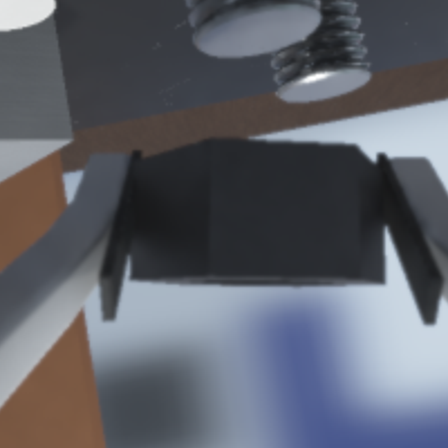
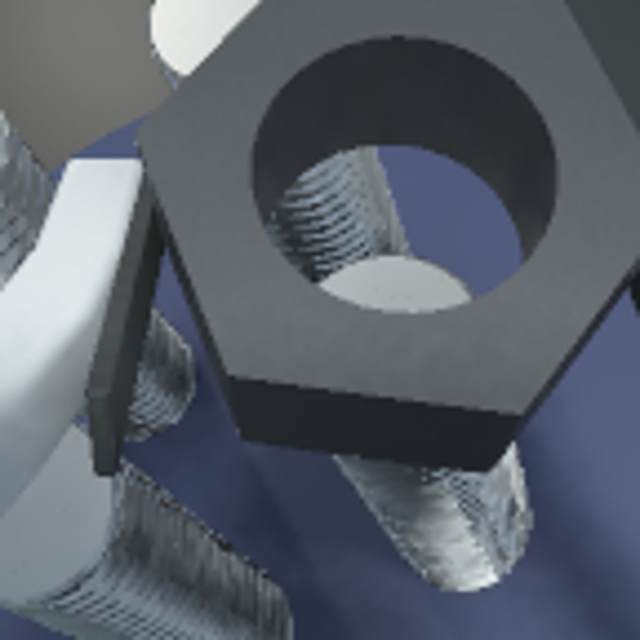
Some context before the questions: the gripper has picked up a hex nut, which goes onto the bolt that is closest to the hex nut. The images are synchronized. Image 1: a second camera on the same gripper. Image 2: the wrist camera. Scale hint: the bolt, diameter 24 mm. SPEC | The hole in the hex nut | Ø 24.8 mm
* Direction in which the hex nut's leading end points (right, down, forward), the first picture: [0.01, -0.98, 0.18]
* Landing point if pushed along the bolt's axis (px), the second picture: (422, 346)
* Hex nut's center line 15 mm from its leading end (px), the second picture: (401, 195)
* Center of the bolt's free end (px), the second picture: (385, 346)
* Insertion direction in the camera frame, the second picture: [0.19, 0.43, 0.88]
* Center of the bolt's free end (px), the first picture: (258, 35)
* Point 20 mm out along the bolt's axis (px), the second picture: (354, 276)
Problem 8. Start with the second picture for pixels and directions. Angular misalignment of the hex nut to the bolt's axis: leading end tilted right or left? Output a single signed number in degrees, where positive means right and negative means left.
-10
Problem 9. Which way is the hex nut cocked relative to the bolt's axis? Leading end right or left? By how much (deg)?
10 deg left
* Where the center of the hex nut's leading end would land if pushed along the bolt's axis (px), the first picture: (236, 38)
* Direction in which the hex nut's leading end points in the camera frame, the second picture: [0.00, 0.41, 0.91]
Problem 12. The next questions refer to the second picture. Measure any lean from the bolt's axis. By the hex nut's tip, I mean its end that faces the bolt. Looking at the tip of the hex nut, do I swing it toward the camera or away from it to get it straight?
Toward
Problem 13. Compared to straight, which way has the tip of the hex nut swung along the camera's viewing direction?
Away from the camera
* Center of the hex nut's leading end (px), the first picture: (261, 165)
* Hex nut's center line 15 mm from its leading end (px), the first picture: (261, 251)
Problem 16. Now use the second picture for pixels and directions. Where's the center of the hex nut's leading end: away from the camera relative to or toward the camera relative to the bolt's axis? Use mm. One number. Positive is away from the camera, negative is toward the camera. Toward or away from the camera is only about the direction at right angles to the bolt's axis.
-2
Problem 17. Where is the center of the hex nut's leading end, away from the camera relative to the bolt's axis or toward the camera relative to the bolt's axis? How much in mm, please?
2 mm toward
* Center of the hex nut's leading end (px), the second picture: (392, 262)
